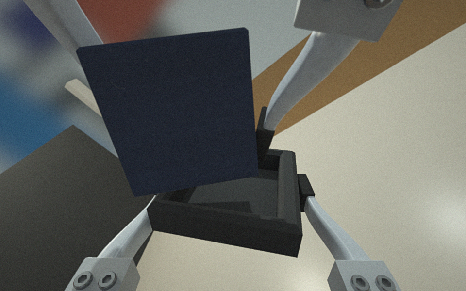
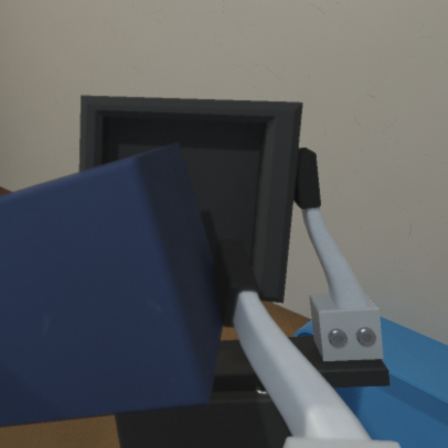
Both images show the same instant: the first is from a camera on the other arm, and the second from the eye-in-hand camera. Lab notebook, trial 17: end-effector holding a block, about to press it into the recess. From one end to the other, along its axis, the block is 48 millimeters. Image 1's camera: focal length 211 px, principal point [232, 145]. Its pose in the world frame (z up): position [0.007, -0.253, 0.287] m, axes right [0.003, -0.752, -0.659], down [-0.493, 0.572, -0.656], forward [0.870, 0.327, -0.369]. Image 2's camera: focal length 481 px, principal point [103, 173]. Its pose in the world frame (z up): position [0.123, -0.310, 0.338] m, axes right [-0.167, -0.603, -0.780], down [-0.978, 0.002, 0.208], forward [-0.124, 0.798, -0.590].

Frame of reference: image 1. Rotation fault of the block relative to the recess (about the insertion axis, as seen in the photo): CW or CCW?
CCW
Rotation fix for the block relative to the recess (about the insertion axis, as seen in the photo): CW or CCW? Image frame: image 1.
CW
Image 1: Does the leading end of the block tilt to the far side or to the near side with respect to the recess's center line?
Near side
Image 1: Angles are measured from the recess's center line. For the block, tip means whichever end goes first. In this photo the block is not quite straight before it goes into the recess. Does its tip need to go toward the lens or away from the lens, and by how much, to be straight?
Away from the lens, 4°
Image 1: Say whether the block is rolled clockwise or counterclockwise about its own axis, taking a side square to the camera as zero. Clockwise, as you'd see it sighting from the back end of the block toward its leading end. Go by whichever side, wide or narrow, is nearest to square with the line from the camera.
Clockwise
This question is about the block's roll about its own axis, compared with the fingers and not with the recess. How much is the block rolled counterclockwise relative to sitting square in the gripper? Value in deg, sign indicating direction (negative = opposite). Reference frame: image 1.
19
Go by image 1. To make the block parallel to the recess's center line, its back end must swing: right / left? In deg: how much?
6° right
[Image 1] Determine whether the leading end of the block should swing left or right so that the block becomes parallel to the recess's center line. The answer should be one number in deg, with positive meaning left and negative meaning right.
6
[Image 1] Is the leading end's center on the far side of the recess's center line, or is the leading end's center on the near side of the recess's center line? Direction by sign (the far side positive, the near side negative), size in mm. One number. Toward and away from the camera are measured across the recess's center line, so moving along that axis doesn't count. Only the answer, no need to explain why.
-6
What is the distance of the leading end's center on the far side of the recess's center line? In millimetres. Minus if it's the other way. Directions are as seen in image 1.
-6
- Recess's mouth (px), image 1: [232, 171]
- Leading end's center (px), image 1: [198, 158]
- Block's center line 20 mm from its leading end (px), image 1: [189, 116]
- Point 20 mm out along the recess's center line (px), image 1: [232, 136]
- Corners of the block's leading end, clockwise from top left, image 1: [159, 145], [237, 133], [255, 176], [138, 196]
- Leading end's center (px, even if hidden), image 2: [125, 241]
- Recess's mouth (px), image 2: [177, 200]
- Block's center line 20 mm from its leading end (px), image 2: [103, 261]
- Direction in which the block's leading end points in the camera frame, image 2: [0.31, -0.12, 0.95]
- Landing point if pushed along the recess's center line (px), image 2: [131, 228]
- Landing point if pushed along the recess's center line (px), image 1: [200, 180]
